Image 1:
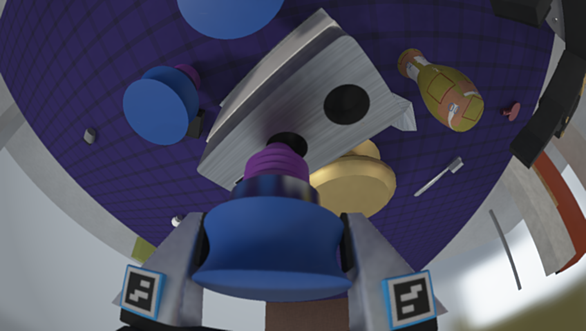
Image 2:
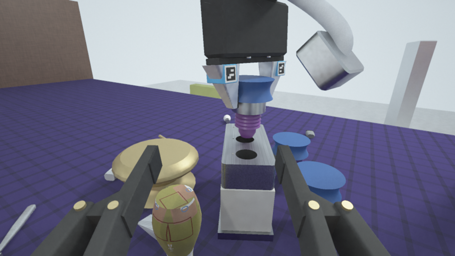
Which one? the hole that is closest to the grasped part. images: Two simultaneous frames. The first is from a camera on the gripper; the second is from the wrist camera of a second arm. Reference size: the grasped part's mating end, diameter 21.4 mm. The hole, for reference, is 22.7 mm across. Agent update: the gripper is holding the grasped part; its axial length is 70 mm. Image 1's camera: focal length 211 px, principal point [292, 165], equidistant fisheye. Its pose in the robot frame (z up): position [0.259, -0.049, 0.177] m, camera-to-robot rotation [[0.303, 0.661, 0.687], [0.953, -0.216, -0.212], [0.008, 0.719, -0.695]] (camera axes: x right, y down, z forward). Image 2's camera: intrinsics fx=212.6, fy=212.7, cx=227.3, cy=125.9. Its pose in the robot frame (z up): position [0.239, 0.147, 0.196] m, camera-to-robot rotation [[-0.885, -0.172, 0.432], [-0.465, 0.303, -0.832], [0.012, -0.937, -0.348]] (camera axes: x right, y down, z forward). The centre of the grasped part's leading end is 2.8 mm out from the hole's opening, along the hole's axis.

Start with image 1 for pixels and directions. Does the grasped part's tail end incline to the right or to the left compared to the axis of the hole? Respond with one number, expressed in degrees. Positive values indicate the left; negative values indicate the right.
-0.1

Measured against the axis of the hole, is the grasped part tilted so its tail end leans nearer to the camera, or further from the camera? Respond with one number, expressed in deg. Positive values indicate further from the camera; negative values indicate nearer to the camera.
-0.7

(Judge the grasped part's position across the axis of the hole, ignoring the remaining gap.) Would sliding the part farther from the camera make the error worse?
Yes

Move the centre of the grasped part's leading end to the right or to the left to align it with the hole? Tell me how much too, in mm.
Right, 4.6 mm

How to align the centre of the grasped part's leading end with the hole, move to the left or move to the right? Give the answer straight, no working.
Right
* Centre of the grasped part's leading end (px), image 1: [278, 153]
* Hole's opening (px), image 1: [286, 148]
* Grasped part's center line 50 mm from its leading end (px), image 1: [273, 241]
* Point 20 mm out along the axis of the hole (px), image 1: [286, 176]
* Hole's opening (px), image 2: [244, 139]
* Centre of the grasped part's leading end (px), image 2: [246, 135]
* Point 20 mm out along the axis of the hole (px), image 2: [245, 123]
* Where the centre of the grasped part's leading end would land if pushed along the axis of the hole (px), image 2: [246, 137]
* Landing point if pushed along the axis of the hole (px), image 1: [278, 150]
